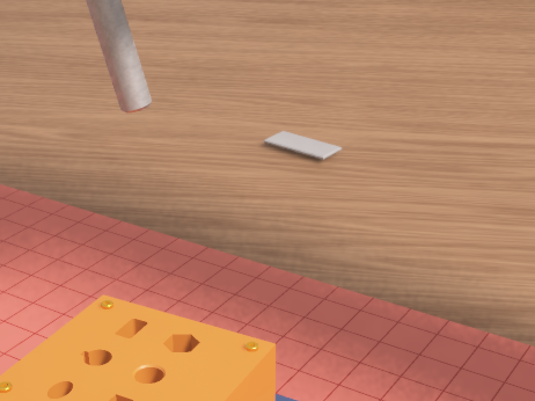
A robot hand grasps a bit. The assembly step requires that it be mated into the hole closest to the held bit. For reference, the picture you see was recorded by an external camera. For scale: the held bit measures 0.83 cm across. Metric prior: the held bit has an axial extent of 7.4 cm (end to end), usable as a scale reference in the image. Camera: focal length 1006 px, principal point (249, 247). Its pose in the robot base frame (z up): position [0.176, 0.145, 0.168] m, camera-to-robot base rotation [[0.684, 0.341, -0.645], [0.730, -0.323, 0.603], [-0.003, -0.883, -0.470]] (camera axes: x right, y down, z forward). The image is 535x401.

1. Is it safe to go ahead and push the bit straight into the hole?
No. Swing the bit's top 14 degrees to the right and 4 degrees toward the viewer, pivoting on its bottom. Shift the bit 1 mm to the left and 1 mm away from the viewer. Then guide it straight in.
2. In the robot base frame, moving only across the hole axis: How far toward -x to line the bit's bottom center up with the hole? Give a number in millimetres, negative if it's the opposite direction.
1
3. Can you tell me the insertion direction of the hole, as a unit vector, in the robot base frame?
[0.00, 0.00, -1.00]
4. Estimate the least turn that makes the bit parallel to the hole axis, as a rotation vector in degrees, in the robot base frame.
[-9, 11, 0]
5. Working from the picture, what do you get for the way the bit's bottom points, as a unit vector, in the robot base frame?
[0.19, 0.15, -0.97]
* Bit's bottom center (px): (137, 107)
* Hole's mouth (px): (149, 373)
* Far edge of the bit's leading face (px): (137, 104)
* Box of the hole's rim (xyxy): [134, 365, 163, 382]
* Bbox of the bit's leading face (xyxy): [124, 102, 149, 112]
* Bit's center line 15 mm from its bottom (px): (119, 52)
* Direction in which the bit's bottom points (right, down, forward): [0.24, 0.87, 0.42]
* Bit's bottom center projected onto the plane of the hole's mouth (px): (152, 375)
